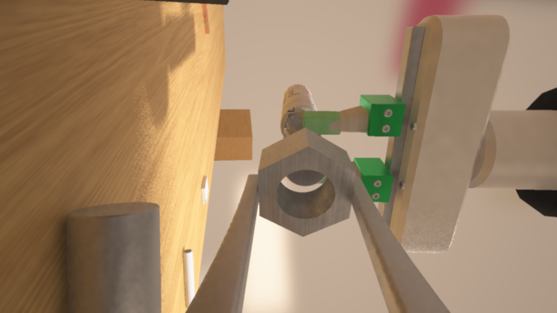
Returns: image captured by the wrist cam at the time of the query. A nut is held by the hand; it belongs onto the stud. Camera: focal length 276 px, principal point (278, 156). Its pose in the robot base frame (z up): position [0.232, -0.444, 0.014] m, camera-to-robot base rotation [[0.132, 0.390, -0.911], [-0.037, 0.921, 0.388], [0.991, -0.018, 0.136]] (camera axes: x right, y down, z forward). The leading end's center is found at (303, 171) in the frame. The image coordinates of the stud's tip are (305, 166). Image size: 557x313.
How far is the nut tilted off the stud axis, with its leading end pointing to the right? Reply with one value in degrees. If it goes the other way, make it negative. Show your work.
Leading end at (303, 171)
20 mm back along its center line: (305, 195)
If it were straight, that would be at (305, 192)
The difference has a component of 0.2 px to the right
At about 2.45 px/mm, that's 0.2 / 2.45 = 0.1 mm
Its back end leans asin(0.1 / 20) = 0° that way
Answer: 0
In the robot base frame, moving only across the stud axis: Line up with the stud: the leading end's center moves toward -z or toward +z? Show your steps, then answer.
Move to the right ≈ 1.5 mm, along [0.17, -0.17, 0.97]
Move away from the viewer ≈ 0.3 mm, along [0.03, 0.99, 0.17]
z: 1.5 × 0.97 + 0.3 × 0.17 = 1.5 mm
Answer: +z
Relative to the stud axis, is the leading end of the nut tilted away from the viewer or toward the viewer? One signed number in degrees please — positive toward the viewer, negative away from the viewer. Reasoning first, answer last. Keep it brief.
Leading end at (303, 171)
20 mm back along its center line: (305, 195)
If it were straight, that would be at (305, 192)
The difference has a component of 2.8 px away from the viewer
At about 2.12 px/mm, that's 2.8 / 2.12 = 1.3 mm
Its back end leans asin(1.3 / 20) = 4° that way, so its leading end points toward the viewer
Answer: 4
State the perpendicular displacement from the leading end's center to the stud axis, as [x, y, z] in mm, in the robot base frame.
[0.3, 0.0, 1.5]
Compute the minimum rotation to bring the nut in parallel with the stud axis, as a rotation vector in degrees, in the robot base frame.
[-1, 1, -4]
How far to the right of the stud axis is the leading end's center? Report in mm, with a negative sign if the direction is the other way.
-1.5
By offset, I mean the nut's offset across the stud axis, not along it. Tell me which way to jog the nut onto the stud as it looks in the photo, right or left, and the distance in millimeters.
Right, 1.5 millimeters
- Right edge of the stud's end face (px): (327, 164)
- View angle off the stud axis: 25 degrees
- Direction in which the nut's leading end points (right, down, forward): [0.03, -0.45, 0.89]
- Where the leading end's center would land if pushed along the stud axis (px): (302, 166)
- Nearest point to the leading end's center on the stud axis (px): (306, 171)
